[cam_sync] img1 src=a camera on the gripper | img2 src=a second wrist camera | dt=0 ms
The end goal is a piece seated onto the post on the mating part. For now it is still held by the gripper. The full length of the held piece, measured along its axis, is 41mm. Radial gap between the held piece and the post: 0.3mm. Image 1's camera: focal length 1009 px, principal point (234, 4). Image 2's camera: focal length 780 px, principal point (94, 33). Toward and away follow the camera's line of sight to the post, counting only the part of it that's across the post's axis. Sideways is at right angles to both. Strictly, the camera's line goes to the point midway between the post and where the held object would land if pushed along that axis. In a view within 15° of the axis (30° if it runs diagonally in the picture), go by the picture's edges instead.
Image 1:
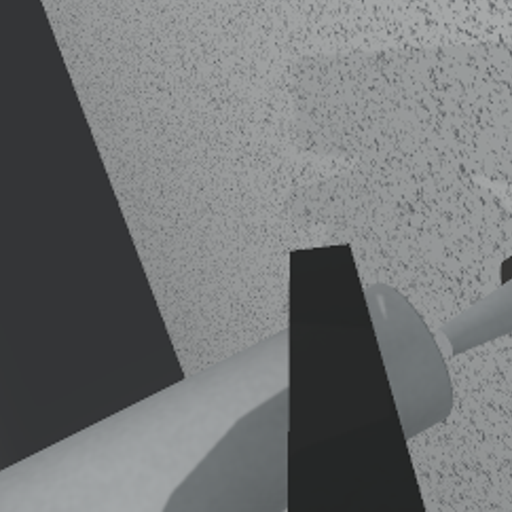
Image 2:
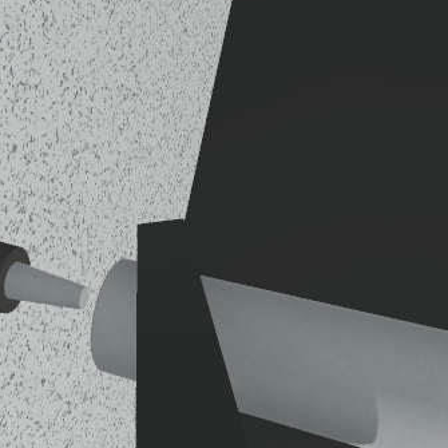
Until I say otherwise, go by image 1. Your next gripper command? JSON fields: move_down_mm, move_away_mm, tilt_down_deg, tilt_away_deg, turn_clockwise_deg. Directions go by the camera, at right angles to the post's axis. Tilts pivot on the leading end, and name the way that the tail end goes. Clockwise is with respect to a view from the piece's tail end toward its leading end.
{"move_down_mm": 0.9, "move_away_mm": 1.2, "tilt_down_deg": 0, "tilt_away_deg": 0, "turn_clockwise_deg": 0}
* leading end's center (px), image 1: (411, 348)
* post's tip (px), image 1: (444, 342)
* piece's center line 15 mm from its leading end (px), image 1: (268, 424)
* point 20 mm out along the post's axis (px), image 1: (256, 444)
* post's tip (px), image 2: (84, 298)
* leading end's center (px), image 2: (112, 313)
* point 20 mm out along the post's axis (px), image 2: (247, 339)
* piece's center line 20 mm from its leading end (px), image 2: (280, 356)
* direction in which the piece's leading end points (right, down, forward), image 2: [-0.90, -0.09, 0.42]
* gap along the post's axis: 4 mm
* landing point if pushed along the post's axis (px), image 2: (86, 306)
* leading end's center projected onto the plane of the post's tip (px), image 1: (443, 331)
